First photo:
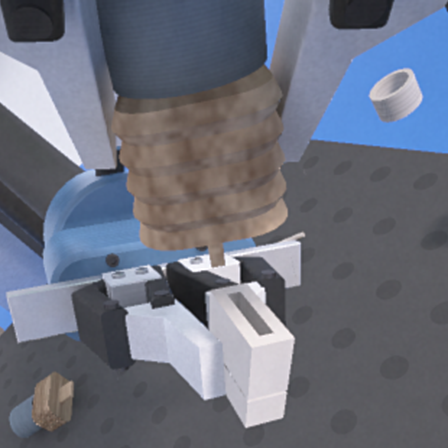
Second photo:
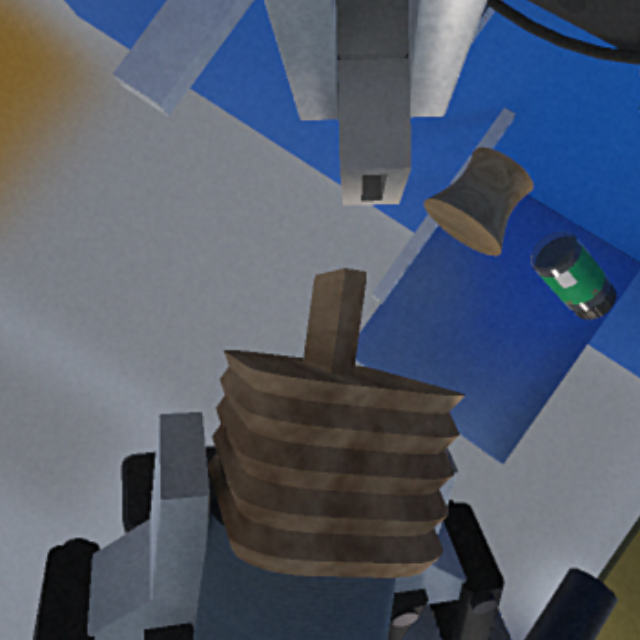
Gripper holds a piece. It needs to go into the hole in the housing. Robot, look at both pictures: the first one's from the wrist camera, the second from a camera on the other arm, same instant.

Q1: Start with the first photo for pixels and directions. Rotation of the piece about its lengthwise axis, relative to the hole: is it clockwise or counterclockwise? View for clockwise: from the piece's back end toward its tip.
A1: clockwise
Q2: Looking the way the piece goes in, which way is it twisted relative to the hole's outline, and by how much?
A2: Clockwise, 17°
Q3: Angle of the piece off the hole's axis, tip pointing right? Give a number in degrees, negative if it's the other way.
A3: 9
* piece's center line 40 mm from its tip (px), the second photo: [300, 554]
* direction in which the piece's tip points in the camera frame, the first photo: [0.19, 0.75, 0.63]
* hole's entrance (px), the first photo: [249, 312]
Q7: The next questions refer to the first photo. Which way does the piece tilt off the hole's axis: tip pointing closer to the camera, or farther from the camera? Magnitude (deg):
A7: farther, 3°
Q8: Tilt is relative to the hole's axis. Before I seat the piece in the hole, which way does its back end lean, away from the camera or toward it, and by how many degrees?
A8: Toward the camera, by 3 degrees.
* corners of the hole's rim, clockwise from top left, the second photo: [362, 175], [387, 174], [381, 200], [361, 201]
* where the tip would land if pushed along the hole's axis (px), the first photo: [214, 299]
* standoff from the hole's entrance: 13.3 mm
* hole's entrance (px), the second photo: [373, 189]
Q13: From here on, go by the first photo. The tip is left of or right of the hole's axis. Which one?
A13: left
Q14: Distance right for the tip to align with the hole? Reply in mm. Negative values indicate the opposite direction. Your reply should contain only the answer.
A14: 7.9
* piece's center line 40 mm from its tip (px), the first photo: [182, 32]
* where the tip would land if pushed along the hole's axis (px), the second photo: [336, 178]
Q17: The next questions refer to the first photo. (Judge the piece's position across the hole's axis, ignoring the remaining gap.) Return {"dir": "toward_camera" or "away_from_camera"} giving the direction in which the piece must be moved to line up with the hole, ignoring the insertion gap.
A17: {"dir": "toward_camera"}
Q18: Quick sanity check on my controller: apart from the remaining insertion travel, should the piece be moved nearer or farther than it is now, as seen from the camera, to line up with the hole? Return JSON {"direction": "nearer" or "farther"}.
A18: {"direction": "nearer"}
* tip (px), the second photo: [338, 273]
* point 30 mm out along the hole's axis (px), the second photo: [377, 386]
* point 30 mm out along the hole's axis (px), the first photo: [258, 177]
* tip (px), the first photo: [215, 247]
